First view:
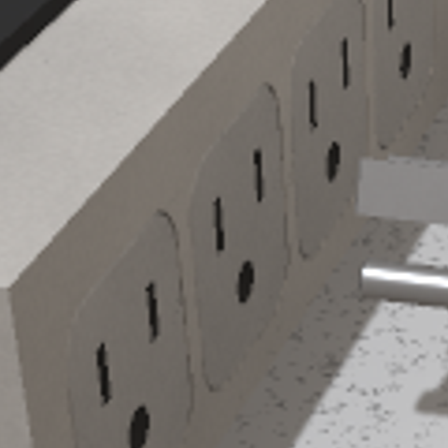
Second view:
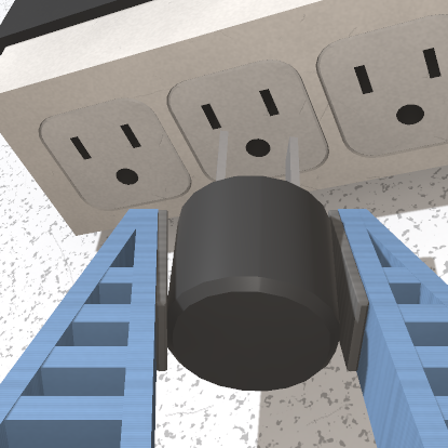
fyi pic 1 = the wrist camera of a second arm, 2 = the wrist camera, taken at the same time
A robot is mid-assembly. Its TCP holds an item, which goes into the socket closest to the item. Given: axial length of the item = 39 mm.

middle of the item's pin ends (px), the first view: (367, 227)
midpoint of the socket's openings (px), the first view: (242, 238)
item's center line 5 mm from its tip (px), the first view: (409, 232)
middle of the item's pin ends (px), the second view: (254, 165)
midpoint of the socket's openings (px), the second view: (248, 127)
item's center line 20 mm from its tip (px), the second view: (252, 246)
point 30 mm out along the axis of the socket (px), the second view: (237, 238)
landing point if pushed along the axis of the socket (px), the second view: (258, 117)
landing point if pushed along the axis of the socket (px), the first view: (250, 210)
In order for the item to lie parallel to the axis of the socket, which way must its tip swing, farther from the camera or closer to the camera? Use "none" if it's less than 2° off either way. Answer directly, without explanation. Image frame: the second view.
none
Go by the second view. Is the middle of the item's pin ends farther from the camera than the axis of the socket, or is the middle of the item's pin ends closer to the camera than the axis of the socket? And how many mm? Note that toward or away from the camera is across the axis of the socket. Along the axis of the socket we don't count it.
3 mm closer
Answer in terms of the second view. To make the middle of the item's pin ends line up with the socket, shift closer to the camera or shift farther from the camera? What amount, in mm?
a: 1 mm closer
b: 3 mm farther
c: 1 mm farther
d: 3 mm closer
b
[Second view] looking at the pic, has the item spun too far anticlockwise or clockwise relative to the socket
clockwise
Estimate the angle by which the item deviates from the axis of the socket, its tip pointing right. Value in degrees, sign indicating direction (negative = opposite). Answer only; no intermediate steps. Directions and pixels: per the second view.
-2
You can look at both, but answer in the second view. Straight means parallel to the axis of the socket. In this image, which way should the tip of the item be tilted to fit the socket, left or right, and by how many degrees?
Right, 2 degrees
